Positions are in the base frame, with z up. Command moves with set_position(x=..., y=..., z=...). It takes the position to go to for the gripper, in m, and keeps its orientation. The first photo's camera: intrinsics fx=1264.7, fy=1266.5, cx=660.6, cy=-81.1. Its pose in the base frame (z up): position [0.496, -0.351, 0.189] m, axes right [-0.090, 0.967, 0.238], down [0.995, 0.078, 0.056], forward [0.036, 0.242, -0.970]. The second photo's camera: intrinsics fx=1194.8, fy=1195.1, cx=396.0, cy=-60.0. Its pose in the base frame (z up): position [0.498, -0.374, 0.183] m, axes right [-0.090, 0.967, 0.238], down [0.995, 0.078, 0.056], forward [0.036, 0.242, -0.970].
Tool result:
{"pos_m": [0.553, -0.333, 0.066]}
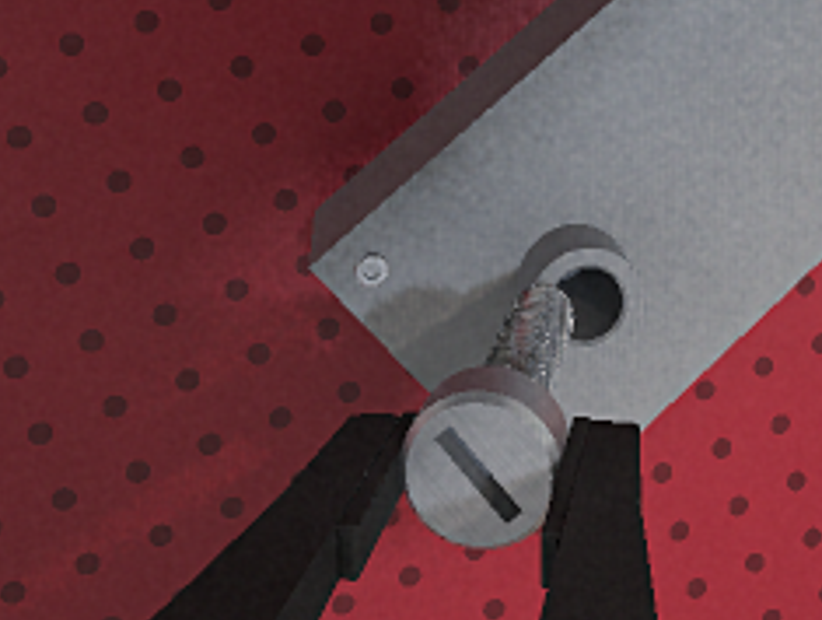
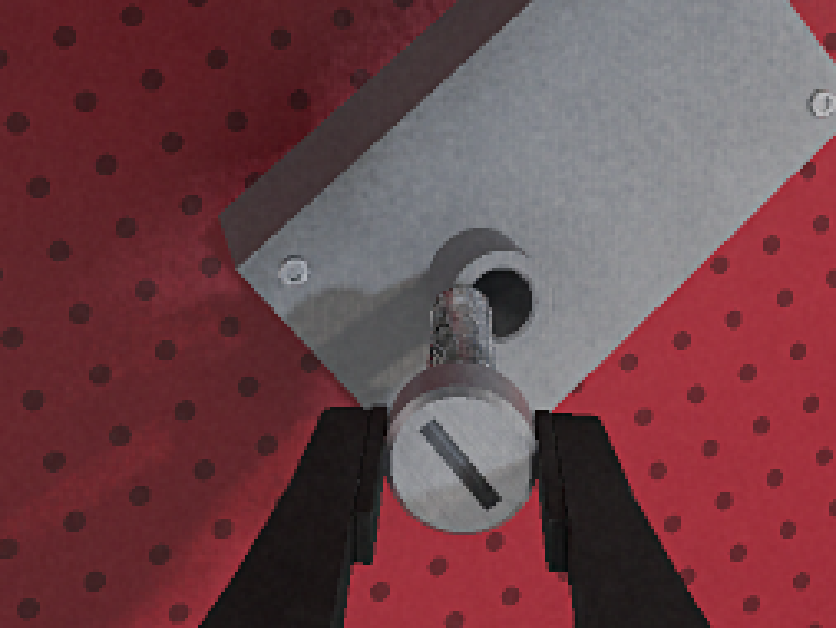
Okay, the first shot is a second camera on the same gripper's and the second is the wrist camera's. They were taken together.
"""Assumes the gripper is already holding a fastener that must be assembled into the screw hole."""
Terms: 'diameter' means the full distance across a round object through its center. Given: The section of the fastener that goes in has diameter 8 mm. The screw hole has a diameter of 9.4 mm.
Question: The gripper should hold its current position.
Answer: set_position(x=0.553, y=-0.333, z=0.066)
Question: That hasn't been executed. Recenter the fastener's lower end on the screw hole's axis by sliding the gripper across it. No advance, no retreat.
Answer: set_position(x=0.552, y=-0.327, z=0.066)
